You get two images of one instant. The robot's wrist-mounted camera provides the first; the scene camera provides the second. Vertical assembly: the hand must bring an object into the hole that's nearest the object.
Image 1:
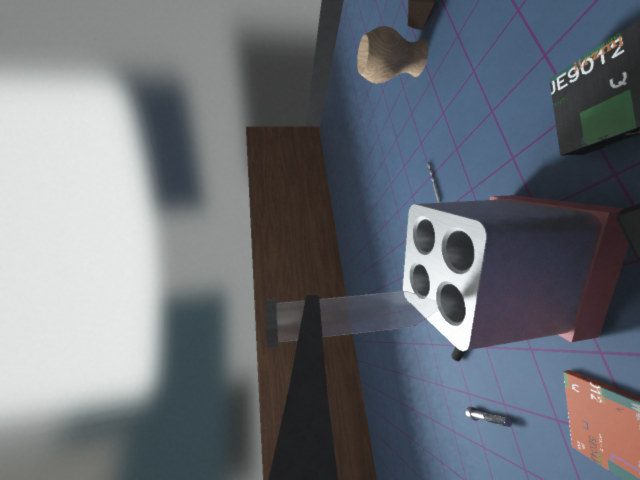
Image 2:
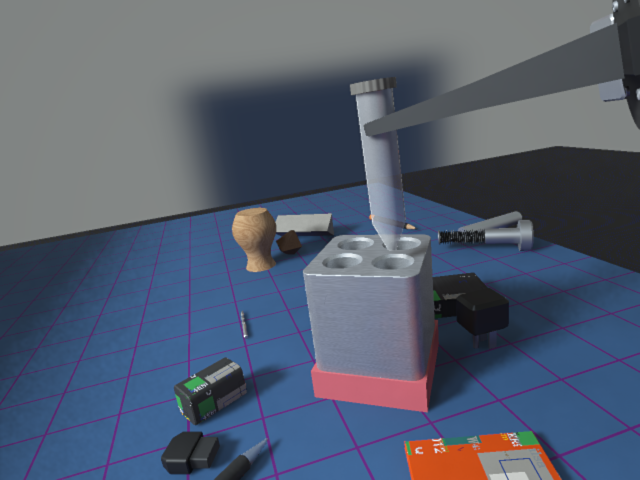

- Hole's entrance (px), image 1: [449, 303]
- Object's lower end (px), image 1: [438, 305]
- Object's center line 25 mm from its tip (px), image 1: [401, 309]
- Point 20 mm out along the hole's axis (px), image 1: [421, 307]
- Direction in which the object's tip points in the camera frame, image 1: [0.99, -0.06, 0.14]
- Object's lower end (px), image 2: [392, 249]
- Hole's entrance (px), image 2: [392, 261]
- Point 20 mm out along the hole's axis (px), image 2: [390, 233]
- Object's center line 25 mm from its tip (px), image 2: [388, 213]
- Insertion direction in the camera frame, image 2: [0.12, 0.94, 0.31]
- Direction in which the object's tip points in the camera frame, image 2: [0.16, 0.94, 0.29]
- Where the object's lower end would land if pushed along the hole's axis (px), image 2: [393, 261]
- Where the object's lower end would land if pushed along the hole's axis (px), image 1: [450, 303]
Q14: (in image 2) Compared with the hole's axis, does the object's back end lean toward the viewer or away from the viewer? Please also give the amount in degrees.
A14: 0.7° away
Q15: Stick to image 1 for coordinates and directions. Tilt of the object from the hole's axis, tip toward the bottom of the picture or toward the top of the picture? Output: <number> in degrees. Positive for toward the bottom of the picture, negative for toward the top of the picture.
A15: 1.5
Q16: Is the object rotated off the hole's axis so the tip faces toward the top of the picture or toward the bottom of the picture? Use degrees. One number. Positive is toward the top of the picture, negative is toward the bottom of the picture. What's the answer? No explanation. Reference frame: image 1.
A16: -1.5
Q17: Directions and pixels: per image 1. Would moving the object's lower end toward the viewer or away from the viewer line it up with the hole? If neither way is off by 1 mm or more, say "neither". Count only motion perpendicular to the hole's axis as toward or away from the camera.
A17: neither
